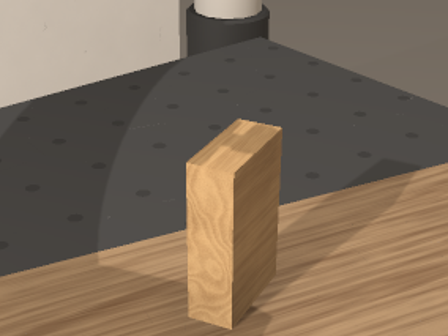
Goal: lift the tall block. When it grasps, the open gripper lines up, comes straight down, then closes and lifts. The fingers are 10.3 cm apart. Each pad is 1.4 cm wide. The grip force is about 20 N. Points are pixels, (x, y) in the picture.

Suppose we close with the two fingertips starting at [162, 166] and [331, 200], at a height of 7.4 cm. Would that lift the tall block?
Yes.
